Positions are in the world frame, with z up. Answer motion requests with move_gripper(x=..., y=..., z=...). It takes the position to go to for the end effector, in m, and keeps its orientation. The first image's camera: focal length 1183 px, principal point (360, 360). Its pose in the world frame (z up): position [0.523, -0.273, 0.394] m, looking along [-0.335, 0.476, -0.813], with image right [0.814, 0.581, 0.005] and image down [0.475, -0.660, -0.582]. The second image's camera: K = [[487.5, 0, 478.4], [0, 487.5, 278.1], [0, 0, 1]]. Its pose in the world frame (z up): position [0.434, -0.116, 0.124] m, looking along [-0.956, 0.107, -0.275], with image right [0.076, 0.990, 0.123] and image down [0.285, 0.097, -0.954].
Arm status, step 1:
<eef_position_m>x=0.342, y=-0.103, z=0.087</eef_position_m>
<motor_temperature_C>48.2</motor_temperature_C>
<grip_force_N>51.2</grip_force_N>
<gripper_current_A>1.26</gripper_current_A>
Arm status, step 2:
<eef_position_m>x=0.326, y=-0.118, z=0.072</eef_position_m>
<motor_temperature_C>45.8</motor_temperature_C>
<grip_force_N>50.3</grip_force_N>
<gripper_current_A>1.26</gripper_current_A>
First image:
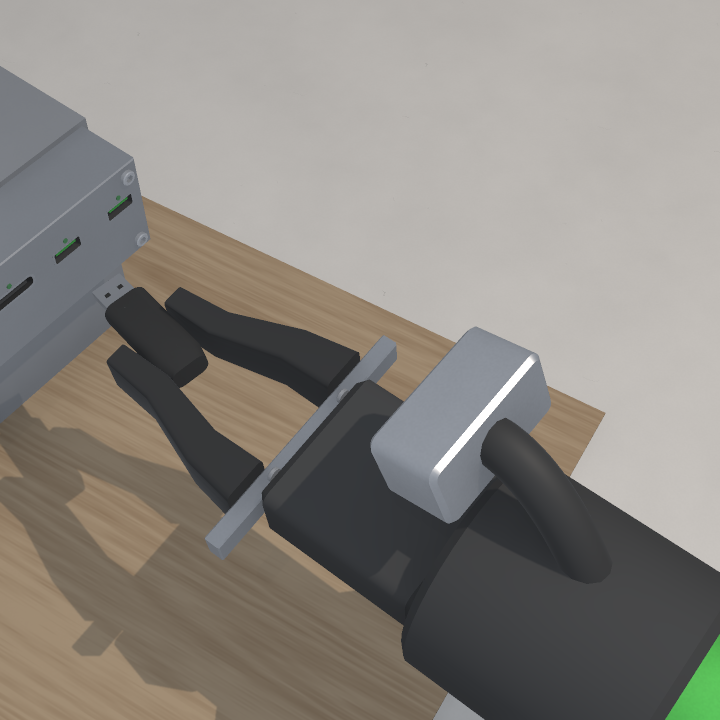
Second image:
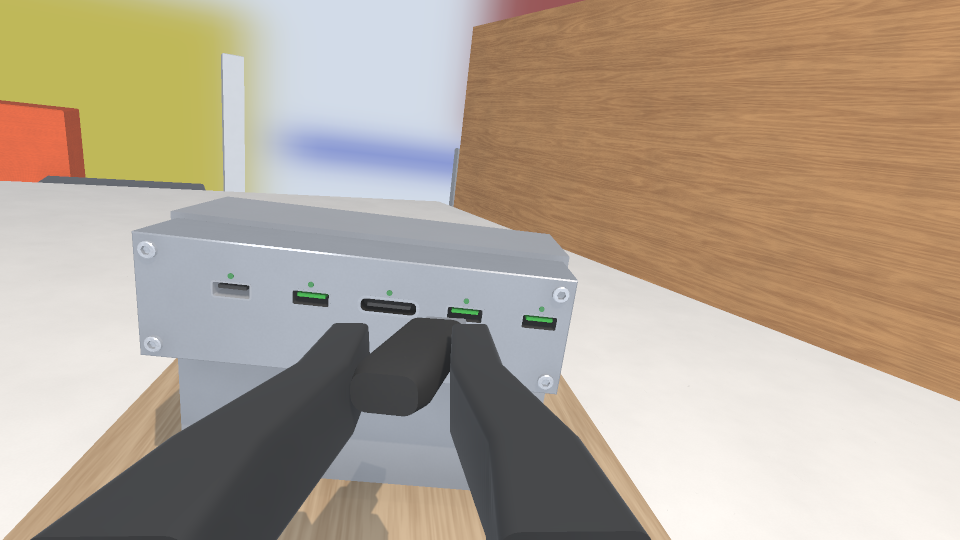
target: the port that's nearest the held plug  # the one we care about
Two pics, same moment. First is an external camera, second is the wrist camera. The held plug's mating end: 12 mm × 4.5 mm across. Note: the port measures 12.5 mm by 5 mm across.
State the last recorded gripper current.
1.26 A

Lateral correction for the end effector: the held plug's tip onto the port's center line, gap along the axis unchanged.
move_gripper(x=0.326, y=-0.112, z=0.065)
